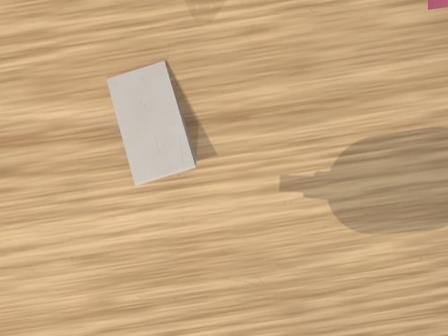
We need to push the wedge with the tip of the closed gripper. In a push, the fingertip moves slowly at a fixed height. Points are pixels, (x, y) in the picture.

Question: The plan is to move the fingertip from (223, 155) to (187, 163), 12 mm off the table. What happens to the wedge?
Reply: It slides, and turns clockwise by about 20° (seen from above).
